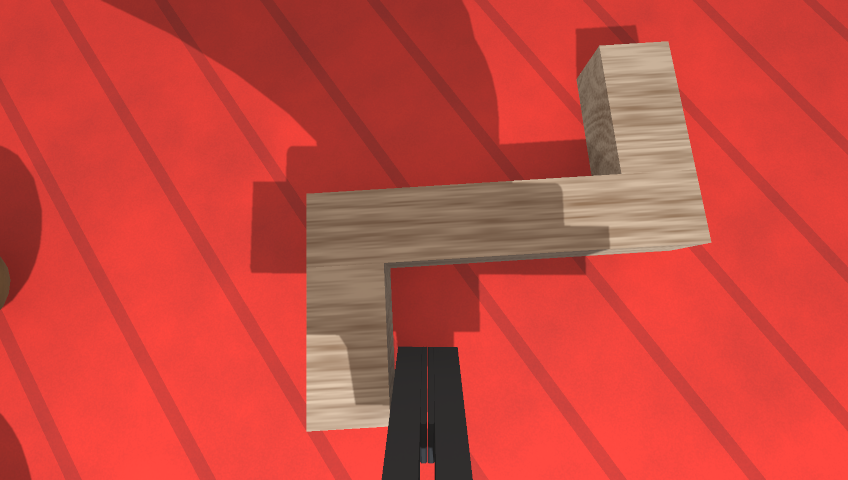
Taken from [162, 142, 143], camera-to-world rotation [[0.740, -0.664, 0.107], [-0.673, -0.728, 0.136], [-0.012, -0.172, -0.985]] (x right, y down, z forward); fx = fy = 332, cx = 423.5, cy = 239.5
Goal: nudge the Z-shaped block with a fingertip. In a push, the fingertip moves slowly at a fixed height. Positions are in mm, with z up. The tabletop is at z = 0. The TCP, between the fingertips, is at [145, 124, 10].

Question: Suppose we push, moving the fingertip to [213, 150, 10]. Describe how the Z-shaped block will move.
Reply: It slides along with almost no turn.

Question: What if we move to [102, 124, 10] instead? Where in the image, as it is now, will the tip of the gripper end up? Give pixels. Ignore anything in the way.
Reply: [341, 446]

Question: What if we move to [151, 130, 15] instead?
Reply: [429, 343]
